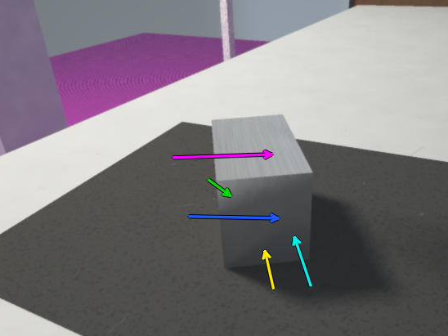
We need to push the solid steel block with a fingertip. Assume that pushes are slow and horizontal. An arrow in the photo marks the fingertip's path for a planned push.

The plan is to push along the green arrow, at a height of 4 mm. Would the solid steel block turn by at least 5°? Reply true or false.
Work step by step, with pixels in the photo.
The push goes from (208, 179) to (230, 195).
In the photo, it goes mostly right.
The center of mass is at (256, 183). Projected to the push's height, it's at (257, 217).
The push's line passes through the center of mass.
Pushing right, through the center of mass, slides it with almost no turn.
Answer: false
